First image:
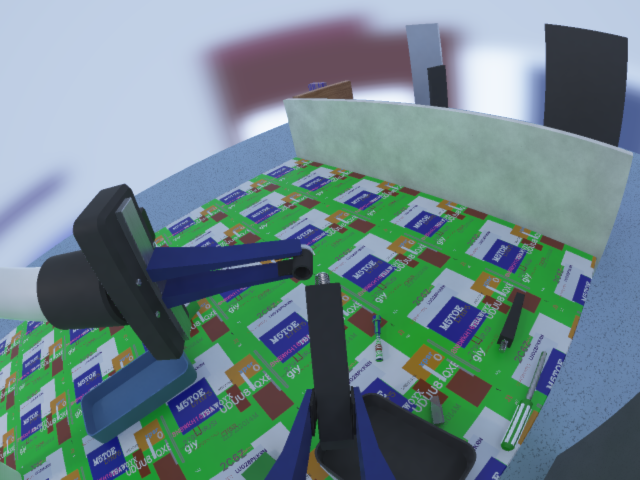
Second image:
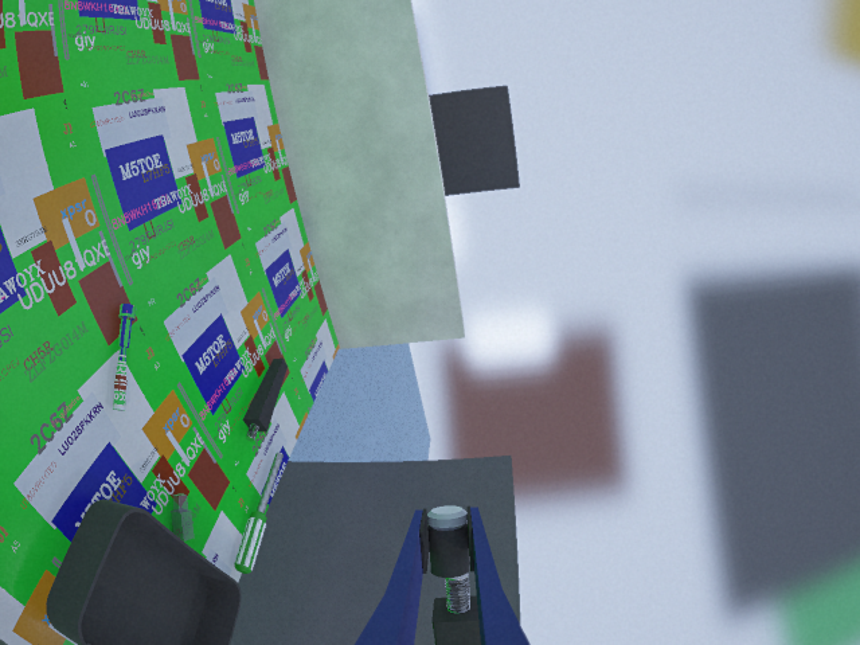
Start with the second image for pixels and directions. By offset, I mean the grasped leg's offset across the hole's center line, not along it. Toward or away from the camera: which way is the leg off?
Away from the camera

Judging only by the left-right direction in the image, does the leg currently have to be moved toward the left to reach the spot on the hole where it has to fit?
Yes

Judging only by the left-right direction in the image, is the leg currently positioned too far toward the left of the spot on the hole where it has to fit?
No

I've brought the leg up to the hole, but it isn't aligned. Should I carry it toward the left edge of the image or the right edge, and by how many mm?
The left edge, 2.5 mm

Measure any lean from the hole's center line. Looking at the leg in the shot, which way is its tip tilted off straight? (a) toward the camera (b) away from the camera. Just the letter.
a

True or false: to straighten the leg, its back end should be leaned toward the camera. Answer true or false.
true

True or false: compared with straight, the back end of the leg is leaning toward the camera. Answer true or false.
false
